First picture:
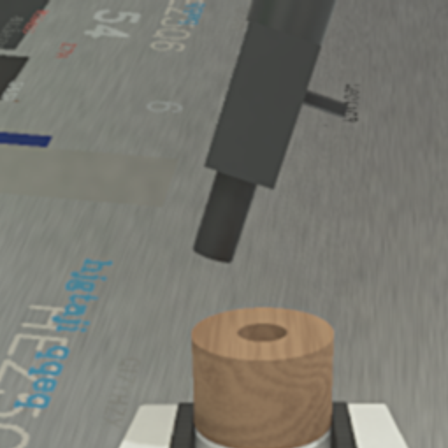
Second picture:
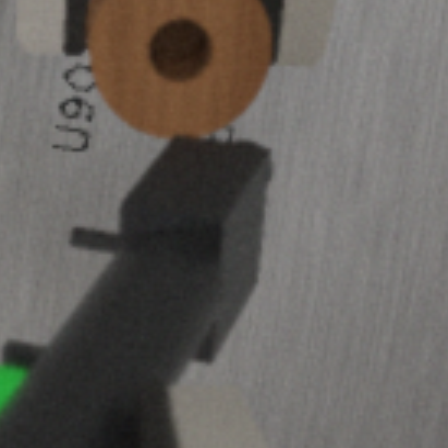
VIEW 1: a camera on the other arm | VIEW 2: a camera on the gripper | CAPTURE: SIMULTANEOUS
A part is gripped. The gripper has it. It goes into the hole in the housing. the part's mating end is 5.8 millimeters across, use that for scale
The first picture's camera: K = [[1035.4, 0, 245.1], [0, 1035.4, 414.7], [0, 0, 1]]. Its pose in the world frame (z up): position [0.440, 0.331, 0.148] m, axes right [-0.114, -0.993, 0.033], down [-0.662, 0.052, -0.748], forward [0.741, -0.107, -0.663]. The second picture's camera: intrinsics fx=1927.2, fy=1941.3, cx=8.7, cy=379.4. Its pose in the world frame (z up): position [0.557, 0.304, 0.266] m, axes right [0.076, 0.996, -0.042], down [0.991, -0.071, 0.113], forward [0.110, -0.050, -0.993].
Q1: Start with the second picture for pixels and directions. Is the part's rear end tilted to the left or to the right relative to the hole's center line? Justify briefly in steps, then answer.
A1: Tip at x=245, y=166
50 mm back along its center line: x=98, y=387
If it were straight, that would be at x=314, y=346
The difference has a component of 210.6 px to the left
At about 12.9 px/mm, that's 210.6 / 12.9 = 16.3 mm
Its rear end leans asin(16.3 / 50) = 19° that way, so its tip points to the right
So: left
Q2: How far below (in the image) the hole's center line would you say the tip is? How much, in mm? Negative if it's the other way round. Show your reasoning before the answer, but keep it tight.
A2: Tip at x=245, y=166, hole at x=180, y=50
Gap along the axis ≈ 7.3 mm
Pushed straight in, it lands at x=238, y=146
Its miss has a component of 96.2 px toward the bottom of the picture
Scale that way ≈ 9.6 px/mm
Offset = 96.2 / 9.6 = 10.0 mm
So: 10.0
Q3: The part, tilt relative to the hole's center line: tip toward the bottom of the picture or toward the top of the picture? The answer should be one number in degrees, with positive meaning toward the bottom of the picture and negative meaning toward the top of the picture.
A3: -5
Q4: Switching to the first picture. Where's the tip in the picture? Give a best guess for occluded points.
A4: x=212, y=255
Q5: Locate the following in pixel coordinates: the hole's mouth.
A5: x=262, y=332
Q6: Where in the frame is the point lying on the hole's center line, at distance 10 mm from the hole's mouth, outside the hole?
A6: x=262, y=258
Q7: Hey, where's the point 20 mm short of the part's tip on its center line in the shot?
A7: x=258, y=110
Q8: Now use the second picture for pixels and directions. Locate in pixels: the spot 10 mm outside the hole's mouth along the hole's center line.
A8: x=188, y=73
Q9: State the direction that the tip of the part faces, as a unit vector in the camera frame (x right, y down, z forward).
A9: [0.33, -0.44, 0.83]
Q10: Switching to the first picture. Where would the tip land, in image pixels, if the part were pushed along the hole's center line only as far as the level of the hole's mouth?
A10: x=213, y=306
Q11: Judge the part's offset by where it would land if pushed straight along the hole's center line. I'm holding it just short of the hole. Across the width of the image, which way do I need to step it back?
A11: To the right.
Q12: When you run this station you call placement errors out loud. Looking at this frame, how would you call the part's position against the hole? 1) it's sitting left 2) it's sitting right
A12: 1
